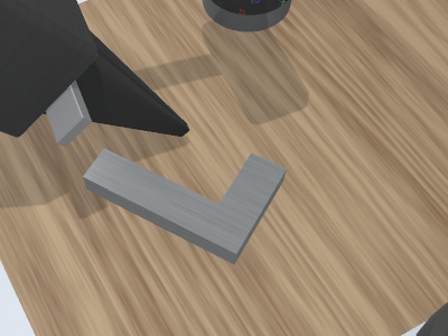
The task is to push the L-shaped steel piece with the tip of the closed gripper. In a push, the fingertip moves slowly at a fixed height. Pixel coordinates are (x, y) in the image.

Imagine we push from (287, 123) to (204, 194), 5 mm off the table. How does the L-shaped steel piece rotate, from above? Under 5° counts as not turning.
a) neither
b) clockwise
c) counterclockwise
a
